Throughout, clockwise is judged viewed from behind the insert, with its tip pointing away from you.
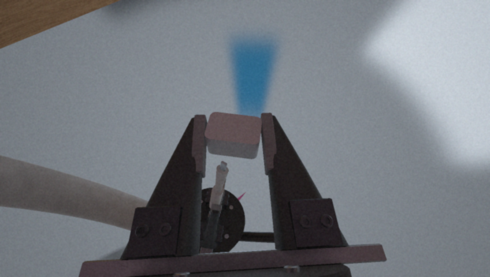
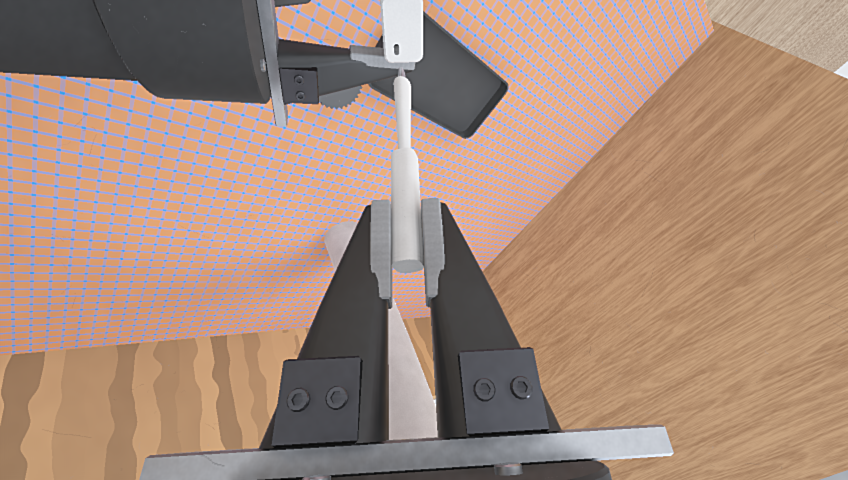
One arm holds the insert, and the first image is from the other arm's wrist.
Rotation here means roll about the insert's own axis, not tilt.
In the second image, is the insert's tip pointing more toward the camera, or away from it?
Away

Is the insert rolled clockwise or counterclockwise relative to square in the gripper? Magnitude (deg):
18.1 degrees counterclockwise
